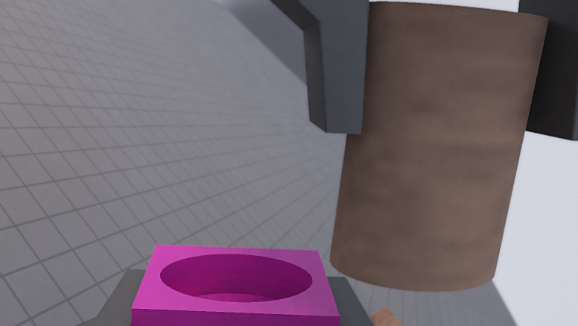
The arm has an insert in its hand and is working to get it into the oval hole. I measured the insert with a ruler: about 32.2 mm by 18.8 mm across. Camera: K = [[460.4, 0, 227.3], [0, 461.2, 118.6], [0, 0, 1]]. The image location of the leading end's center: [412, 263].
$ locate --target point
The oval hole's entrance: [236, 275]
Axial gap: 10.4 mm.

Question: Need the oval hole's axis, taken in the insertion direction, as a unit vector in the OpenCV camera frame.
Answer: [-0.02, 0.98, 0.20]
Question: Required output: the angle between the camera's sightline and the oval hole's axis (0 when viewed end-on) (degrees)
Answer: 60
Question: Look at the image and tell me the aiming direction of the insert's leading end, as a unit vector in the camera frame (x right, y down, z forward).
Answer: [-0.09, 0.98, 0.18]
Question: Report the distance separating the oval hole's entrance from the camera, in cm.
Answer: 10.3 cm
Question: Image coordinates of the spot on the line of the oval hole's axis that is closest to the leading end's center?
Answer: [237, 230]
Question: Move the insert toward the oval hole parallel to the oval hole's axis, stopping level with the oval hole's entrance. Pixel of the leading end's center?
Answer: [407, 314]
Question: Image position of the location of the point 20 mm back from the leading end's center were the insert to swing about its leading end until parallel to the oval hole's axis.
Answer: [424, 157]
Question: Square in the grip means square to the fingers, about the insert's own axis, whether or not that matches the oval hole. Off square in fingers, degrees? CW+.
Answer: -16°
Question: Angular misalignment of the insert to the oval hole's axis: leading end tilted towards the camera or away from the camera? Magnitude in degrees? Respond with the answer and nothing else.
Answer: 2° towards
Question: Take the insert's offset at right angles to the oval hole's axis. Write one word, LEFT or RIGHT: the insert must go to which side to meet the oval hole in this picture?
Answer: LEFT
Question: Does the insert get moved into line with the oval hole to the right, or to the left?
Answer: left
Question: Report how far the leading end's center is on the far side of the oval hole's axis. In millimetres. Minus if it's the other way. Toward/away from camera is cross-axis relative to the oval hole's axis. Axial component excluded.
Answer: -5.0
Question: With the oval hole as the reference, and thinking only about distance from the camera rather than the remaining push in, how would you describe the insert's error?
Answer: Closer to the camera than the target
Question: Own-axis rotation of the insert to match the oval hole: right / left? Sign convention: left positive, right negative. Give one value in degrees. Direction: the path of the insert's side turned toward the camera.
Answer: 16
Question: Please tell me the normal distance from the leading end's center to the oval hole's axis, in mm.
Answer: 34.0
